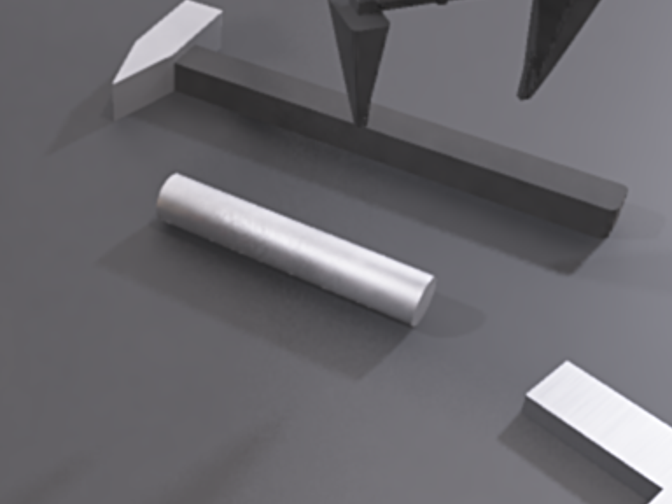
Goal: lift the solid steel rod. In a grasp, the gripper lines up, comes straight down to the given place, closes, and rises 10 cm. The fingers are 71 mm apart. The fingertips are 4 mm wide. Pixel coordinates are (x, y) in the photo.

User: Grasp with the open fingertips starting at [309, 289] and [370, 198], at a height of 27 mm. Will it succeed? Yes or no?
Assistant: No
